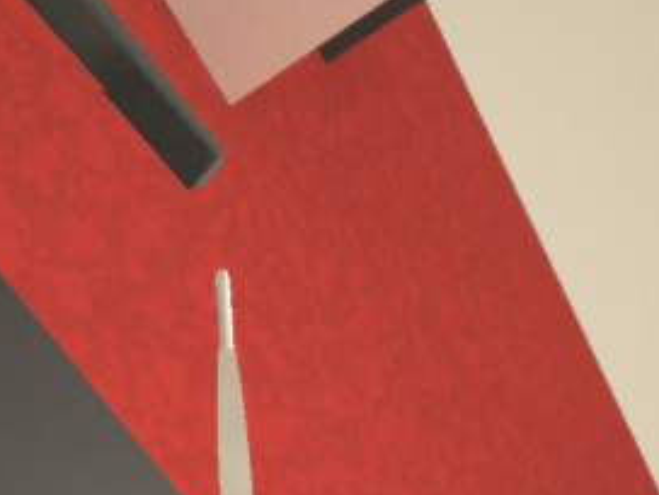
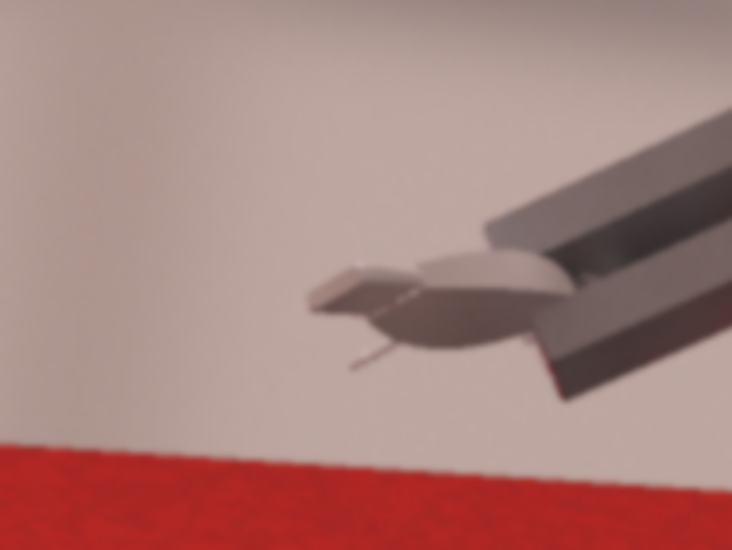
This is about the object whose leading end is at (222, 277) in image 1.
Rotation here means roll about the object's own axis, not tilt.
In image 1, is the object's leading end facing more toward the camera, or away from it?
Away
